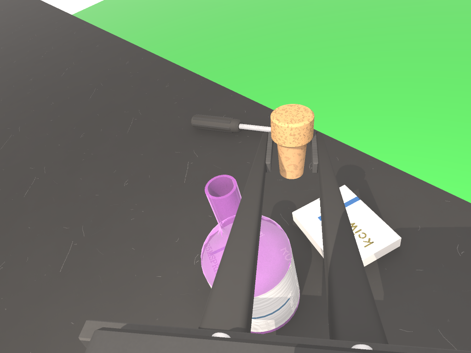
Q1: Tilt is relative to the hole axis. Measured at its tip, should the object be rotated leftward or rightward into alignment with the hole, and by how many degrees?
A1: Rightward, 8°
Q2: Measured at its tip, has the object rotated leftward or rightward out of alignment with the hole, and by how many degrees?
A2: Leftward, 8°
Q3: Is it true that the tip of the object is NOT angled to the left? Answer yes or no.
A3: no
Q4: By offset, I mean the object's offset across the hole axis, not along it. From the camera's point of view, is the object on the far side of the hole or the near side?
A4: The near side
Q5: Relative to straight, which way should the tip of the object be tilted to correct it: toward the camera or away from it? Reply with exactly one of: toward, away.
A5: away
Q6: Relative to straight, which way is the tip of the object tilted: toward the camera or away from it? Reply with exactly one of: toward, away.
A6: toward
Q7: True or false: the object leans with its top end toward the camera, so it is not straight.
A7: False
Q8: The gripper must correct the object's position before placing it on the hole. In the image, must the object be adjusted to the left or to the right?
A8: To the left
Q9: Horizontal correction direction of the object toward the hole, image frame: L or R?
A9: L
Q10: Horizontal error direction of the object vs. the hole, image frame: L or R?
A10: R
